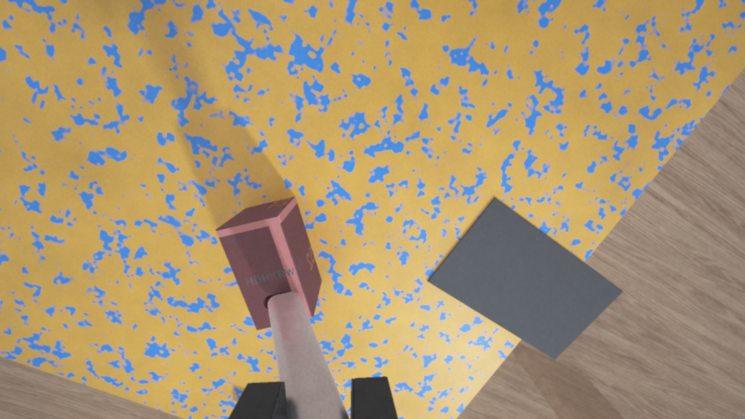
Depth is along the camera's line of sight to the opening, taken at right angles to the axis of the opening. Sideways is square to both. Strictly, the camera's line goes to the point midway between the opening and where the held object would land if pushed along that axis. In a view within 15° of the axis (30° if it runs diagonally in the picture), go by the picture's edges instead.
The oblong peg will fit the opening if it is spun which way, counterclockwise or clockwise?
counterclockwise

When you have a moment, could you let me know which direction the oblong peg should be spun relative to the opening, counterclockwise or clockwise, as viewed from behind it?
Counterclockwise

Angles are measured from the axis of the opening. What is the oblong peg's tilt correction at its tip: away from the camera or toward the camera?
The tip needs 13.7° toward the camera.

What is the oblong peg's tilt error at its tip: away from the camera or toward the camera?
The tip is off by 13.7° away from the camera.

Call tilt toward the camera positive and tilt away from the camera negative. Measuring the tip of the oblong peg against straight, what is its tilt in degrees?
-13.7°

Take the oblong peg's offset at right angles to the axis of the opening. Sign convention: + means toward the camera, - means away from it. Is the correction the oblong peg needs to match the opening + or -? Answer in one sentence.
The correction is -.

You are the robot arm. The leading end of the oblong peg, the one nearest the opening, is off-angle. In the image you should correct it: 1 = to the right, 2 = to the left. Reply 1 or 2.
1

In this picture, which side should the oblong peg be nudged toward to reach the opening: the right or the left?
It should be nudged toward the left.
